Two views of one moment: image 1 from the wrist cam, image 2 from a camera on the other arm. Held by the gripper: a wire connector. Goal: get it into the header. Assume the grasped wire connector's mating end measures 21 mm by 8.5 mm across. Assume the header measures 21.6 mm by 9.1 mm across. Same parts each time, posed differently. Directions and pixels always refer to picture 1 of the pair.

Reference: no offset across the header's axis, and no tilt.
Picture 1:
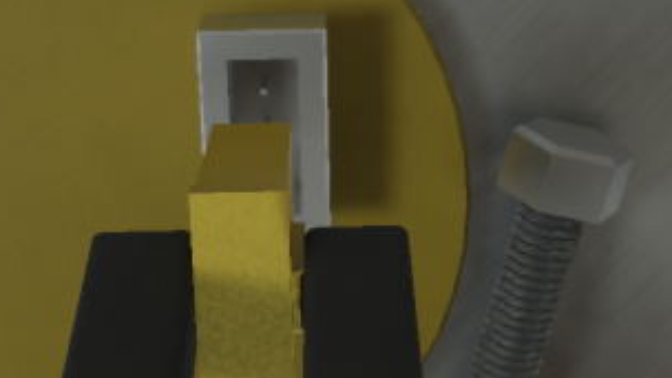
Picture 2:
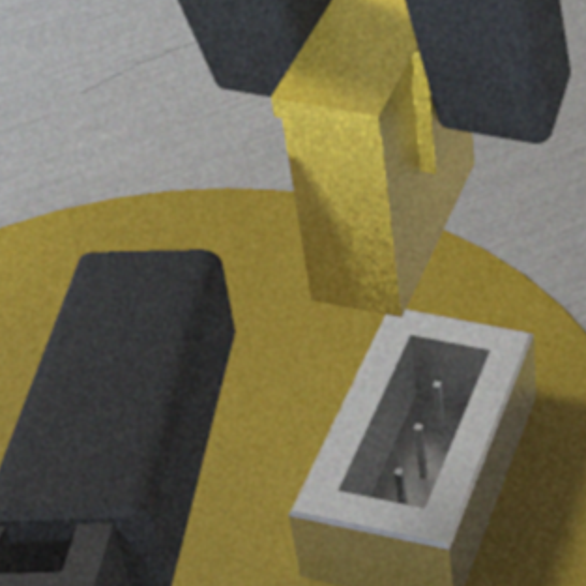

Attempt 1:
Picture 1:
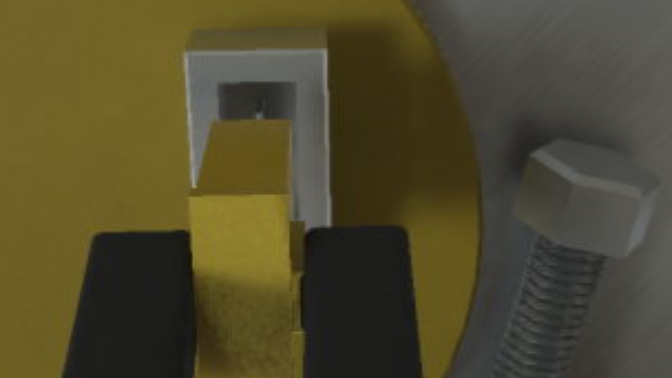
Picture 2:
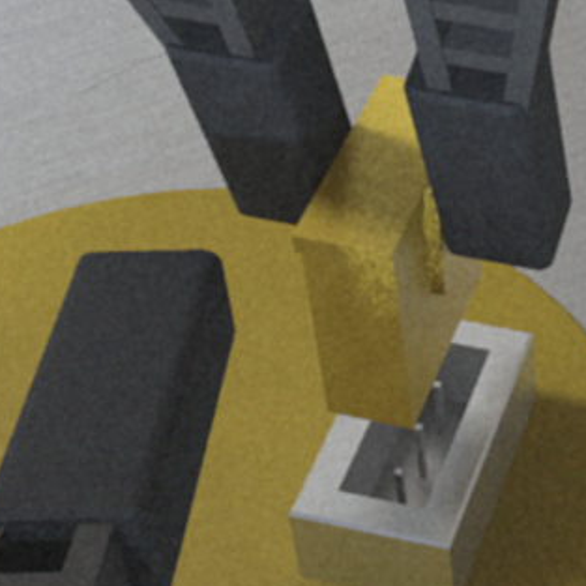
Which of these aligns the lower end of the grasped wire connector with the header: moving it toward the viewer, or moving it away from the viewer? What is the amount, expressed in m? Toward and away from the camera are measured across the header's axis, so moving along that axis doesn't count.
0.000 m
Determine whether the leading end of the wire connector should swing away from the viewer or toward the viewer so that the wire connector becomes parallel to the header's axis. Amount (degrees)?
0°
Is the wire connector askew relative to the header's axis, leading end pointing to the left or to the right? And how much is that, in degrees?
0°

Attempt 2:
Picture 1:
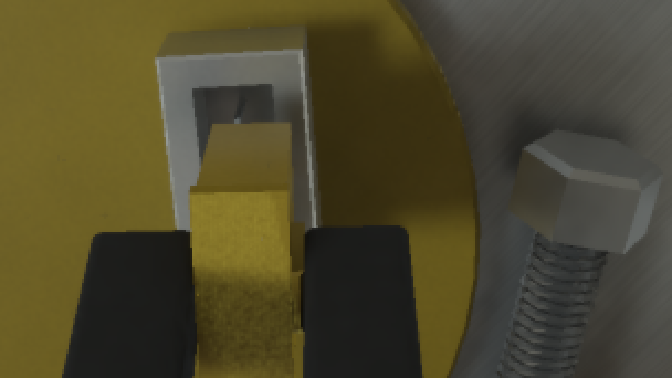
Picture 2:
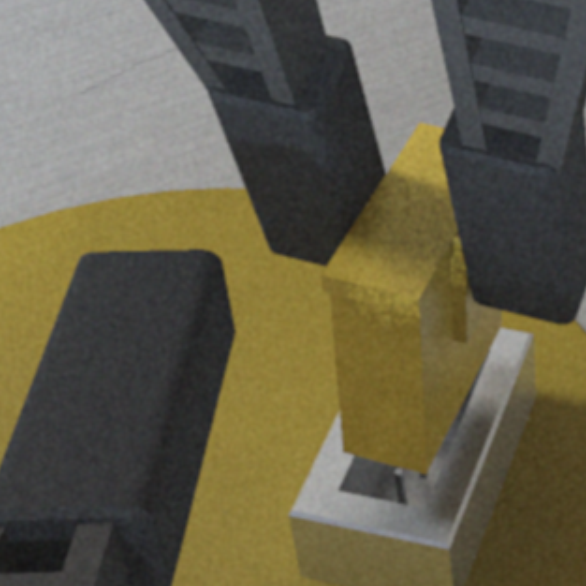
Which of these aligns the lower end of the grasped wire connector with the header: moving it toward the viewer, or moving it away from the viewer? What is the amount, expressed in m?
0.001 m toward
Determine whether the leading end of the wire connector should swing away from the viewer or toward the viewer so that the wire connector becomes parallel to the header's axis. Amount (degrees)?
3° toward
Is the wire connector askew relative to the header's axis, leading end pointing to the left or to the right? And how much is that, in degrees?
1° left

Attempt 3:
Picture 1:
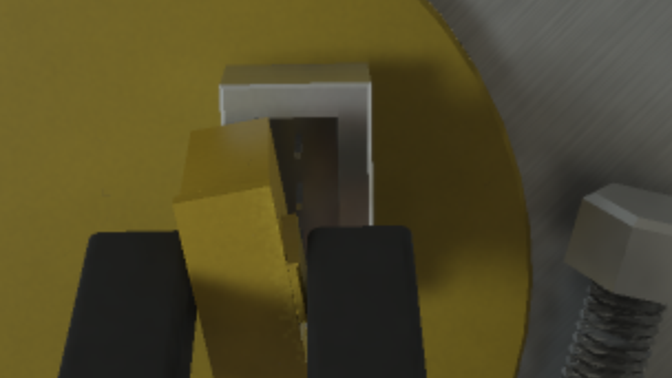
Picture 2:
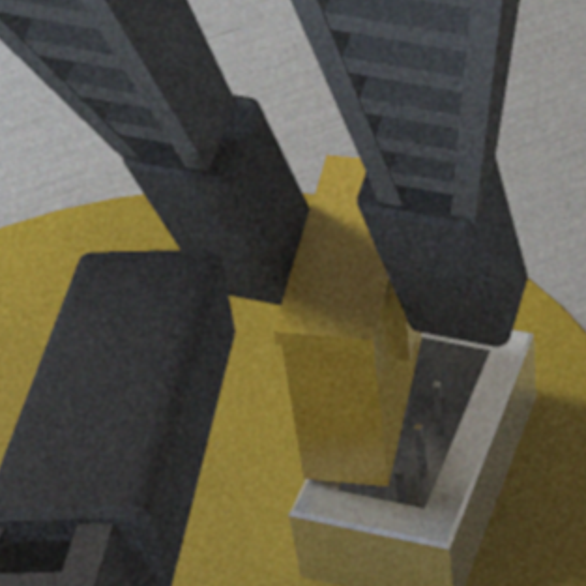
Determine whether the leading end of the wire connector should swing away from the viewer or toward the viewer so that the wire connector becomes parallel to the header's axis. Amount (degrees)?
2° away
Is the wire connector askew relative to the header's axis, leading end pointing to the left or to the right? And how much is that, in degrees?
3° left

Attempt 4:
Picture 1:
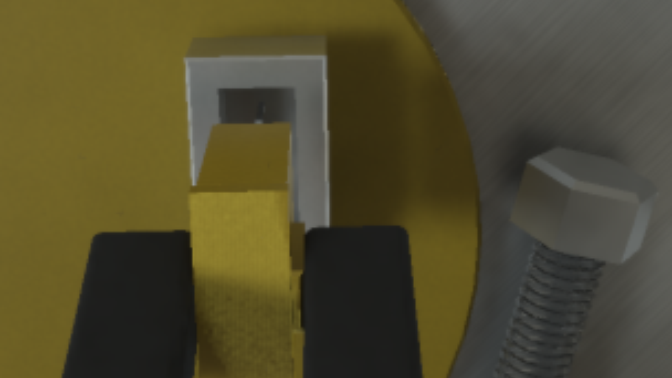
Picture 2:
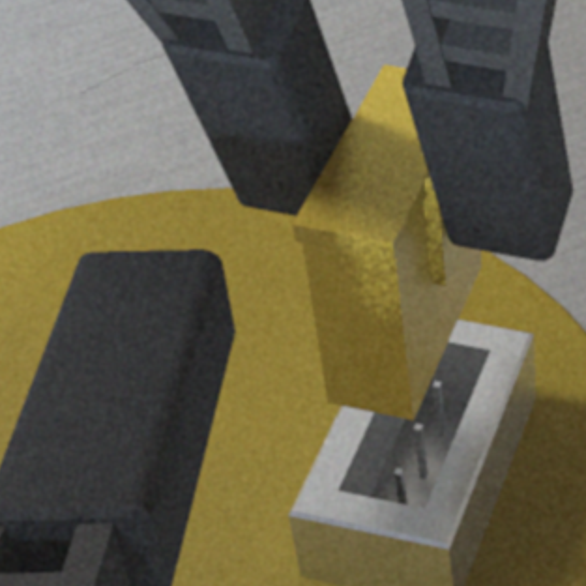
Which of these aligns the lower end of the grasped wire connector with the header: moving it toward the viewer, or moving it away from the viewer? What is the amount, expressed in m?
0.000 m
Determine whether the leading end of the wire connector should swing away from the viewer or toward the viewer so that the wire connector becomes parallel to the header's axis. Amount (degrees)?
0°
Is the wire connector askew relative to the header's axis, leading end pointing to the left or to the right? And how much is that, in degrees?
0°

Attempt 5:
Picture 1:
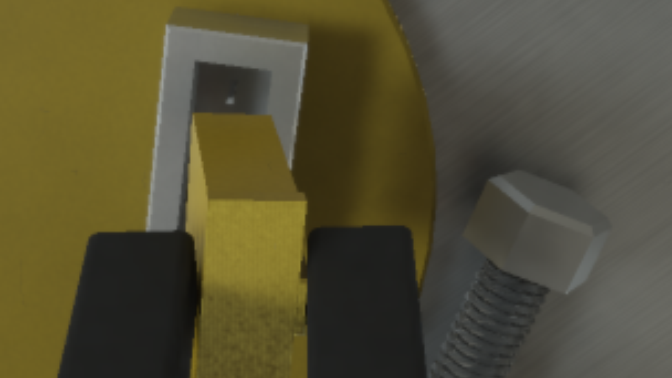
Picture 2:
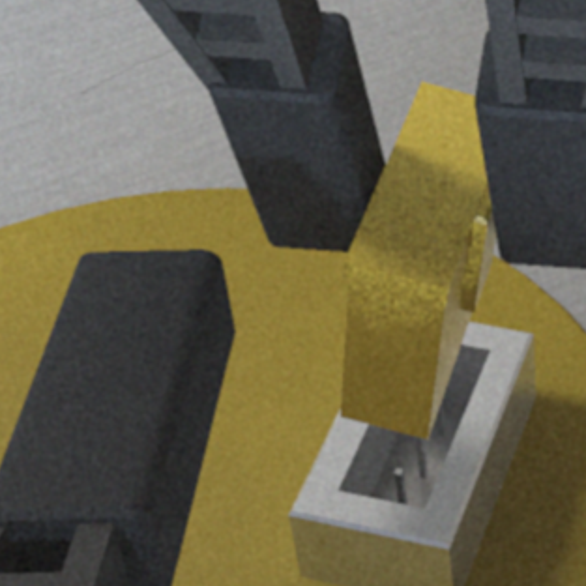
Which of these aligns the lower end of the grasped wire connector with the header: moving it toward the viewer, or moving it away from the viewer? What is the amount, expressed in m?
0.001 m toward
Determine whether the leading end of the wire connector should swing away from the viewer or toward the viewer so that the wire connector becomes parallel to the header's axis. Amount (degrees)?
3° away
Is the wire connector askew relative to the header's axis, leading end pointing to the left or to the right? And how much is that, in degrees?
10° left
